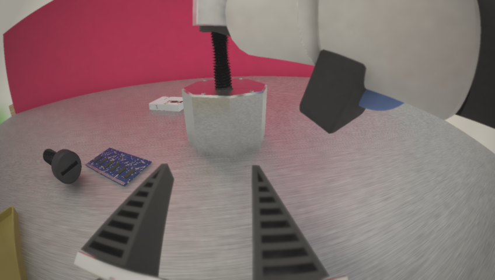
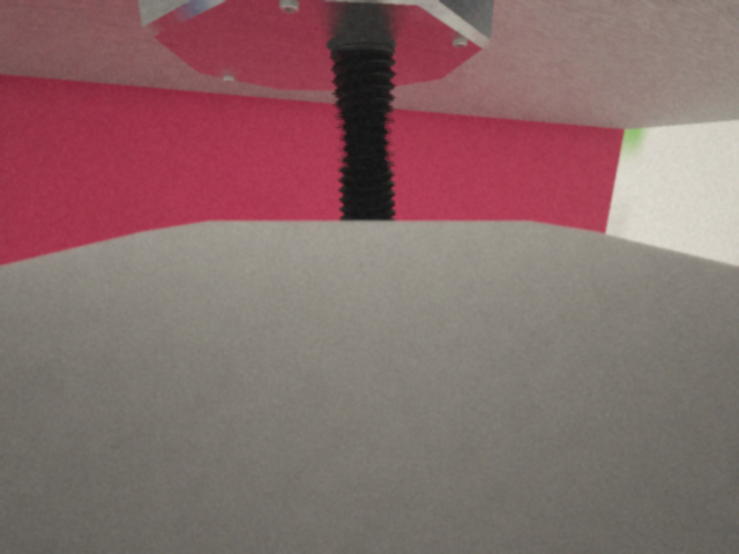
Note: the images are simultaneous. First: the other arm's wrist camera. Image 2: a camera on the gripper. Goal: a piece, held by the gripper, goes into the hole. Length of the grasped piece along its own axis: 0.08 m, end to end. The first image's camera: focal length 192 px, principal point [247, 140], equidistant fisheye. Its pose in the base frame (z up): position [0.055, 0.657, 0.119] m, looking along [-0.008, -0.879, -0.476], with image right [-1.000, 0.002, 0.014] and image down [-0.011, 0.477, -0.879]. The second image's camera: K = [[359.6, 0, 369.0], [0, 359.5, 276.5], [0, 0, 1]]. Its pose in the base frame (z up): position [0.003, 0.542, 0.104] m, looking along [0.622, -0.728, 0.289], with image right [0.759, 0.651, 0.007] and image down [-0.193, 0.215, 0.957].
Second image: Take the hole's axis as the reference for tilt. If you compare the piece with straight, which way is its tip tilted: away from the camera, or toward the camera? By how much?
Toward the camera, 4.1 degrees

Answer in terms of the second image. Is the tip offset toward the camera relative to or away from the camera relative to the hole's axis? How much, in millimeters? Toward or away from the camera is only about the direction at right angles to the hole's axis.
Away, 0.9 mm

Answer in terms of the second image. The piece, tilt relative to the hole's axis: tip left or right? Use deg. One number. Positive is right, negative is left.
-1.3

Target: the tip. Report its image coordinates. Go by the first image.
[223, 88]

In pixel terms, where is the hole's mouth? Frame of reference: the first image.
[224, 89]

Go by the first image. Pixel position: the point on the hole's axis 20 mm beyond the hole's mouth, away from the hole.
[223, 71]

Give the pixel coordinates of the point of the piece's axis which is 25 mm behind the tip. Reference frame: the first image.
[221, 65]

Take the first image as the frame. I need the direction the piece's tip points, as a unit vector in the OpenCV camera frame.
[0.05, 0.90, 0.44]

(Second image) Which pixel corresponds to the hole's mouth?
[361, 45]

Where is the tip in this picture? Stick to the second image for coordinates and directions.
[362, 49]

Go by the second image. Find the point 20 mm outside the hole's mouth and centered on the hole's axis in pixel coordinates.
[362, 119]

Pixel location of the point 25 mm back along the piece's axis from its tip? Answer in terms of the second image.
[365, 140]

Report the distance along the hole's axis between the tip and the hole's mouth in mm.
0.8 mm

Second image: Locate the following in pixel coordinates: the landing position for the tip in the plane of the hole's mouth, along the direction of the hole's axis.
[362, 46]

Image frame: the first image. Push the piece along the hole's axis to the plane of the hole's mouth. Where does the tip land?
[223, 89]
